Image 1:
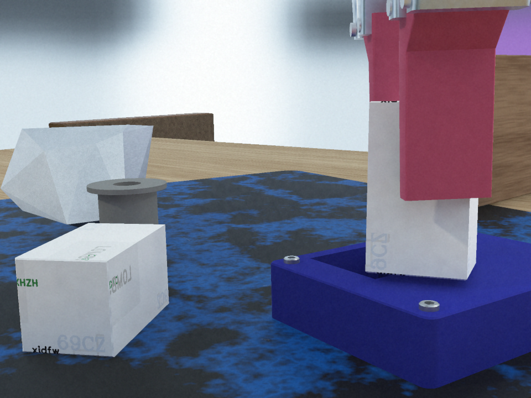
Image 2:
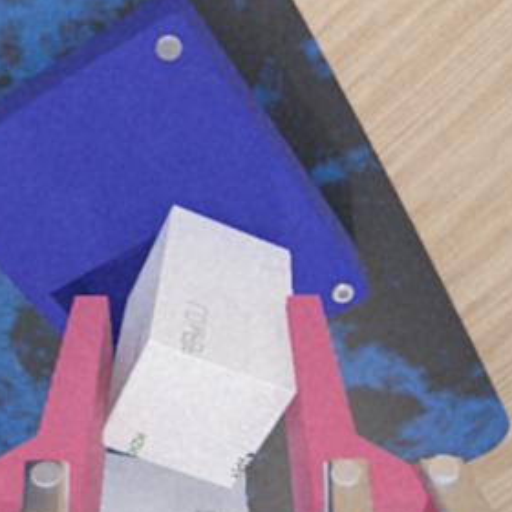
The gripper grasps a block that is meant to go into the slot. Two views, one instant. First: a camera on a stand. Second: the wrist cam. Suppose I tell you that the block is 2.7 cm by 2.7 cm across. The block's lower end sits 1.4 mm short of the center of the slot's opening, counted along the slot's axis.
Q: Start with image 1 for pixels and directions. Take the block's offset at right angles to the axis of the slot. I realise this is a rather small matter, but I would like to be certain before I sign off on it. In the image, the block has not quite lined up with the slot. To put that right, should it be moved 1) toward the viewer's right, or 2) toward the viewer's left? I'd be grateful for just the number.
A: 2
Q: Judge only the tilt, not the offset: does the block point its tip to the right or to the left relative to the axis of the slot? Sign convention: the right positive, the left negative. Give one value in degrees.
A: -0.9
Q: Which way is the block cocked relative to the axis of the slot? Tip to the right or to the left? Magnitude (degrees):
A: 0.9° left
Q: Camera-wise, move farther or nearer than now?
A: Farther
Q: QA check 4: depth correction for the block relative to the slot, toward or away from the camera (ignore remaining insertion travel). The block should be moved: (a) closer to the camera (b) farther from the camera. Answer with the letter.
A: b
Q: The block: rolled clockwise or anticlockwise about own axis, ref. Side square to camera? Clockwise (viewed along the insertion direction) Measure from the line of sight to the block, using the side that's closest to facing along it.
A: Clockwise
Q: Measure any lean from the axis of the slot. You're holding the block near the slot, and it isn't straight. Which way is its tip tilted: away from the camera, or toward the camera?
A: toward
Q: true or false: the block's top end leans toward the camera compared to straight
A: false
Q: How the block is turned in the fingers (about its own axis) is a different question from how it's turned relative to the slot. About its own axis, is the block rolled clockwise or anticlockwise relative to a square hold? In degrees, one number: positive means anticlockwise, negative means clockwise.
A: -23.5
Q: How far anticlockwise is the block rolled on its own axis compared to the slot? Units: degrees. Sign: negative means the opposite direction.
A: +33.9
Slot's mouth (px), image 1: (377, 260)
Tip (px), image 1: (422, 268)
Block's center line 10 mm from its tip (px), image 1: (423, 233)
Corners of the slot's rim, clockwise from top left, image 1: (309, 258), (378, 244), (446, 261), (375, 279)
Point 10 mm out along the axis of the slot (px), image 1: (377, 228)
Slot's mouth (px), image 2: (138, 308)
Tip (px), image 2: (207, 275)
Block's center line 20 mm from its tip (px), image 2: (201, 330)
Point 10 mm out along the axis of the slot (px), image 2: (137, 336)
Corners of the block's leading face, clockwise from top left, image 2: (173, 204), (289, 250), (237, 339), (128, 298)
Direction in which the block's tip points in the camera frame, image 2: [0.06, -0.41, 0.91]
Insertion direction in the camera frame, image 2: [-0.02, -0.45, 0.89]
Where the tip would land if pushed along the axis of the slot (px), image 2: (206, 271)
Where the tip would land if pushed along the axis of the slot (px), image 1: (422, 272)
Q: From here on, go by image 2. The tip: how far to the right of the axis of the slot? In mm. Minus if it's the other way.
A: +15.3
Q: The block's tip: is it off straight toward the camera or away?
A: Away, by 1.9°.
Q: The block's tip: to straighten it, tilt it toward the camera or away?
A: Toward, by 1.9°.
